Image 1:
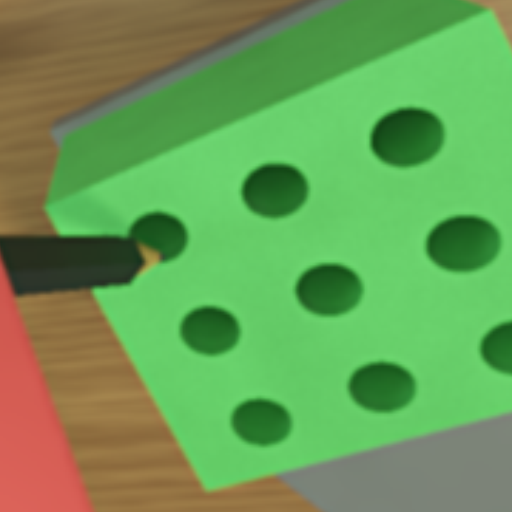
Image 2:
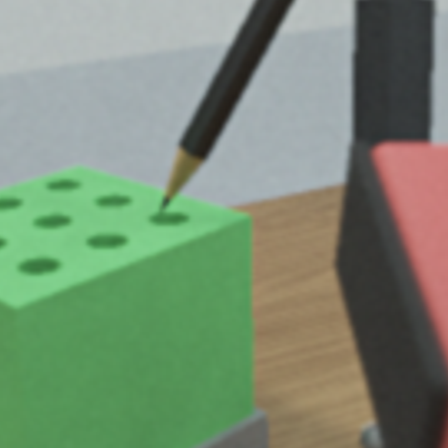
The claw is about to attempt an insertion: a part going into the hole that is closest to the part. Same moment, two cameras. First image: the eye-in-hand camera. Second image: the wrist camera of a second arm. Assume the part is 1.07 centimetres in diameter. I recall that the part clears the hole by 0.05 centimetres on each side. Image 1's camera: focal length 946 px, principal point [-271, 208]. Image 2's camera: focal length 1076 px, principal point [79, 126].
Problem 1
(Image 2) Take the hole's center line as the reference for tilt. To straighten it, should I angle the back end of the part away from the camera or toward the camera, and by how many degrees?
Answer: Away from the camera, 11 degrees

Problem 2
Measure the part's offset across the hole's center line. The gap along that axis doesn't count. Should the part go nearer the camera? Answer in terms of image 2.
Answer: Yes

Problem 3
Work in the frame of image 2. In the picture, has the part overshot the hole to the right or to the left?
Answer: It has overshot to the left.

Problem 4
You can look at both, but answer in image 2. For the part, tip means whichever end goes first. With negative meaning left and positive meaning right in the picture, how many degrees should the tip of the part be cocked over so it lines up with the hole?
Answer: 27°

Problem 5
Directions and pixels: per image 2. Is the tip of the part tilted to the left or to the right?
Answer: The tip is tilted to the left.
